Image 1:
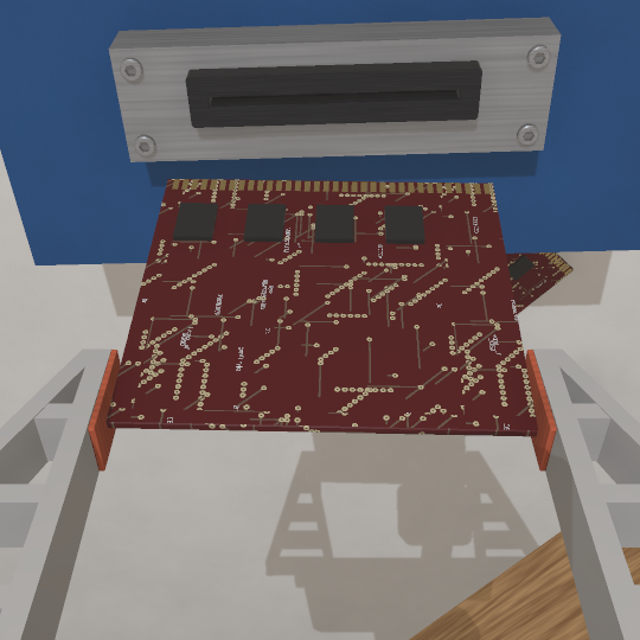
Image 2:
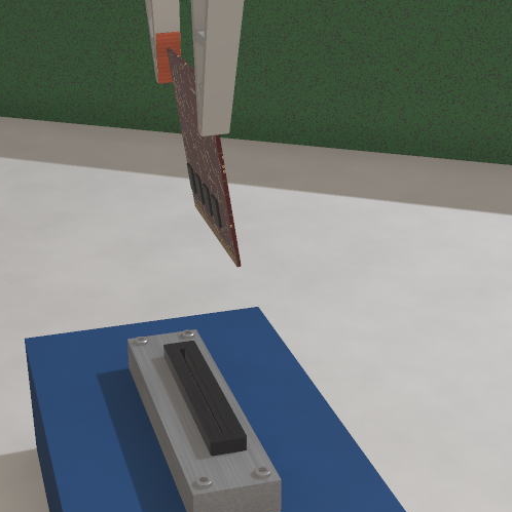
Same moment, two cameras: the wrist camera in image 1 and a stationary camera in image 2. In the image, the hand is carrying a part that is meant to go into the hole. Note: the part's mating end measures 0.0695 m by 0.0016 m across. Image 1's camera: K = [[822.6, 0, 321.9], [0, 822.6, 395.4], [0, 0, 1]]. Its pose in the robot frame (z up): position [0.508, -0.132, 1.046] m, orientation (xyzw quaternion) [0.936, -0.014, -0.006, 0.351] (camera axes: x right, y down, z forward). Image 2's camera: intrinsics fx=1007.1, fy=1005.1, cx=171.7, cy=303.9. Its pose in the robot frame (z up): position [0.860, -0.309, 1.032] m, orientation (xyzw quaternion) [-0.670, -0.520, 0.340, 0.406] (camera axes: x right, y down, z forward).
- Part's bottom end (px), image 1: [329, 183]
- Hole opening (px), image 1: [333, 98]
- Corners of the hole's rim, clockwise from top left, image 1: [209, 97], [458, 90], [457, 100], [210, 107]
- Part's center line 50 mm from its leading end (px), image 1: [323, 351]
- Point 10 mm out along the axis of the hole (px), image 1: [334, 112]
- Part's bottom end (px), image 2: [216, 234]
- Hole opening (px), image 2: [201, 387]
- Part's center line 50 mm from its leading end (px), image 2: [195, 111]
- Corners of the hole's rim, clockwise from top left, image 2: [178, 349], [184, 348], [228, 431], [221, 432]
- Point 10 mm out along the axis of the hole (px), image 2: [201, 366]
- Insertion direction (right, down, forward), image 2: [0.03, 0.90, 0.44]
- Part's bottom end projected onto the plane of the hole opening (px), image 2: [218, 382]
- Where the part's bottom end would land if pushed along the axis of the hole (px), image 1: [328, 71]
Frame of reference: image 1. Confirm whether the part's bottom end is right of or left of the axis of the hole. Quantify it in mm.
Left, 1.4 mm
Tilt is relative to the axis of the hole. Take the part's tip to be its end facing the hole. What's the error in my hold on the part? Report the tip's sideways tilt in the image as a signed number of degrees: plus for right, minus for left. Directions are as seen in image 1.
2°
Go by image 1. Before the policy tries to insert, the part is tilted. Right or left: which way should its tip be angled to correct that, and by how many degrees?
Left, 2 degrees
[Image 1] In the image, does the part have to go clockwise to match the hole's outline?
No.
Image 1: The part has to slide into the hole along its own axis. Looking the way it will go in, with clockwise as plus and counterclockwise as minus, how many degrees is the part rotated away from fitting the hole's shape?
+2°
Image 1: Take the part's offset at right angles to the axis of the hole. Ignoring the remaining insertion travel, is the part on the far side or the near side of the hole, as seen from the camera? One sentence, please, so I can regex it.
It is on the near side.
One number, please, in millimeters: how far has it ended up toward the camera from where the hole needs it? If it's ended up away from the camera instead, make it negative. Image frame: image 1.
+7.8 mm
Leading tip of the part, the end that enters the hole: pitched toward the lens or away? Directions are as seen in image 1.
Toward the lens
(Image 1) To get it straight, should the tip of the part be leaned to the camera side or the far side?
Lean it 8° to the far side.
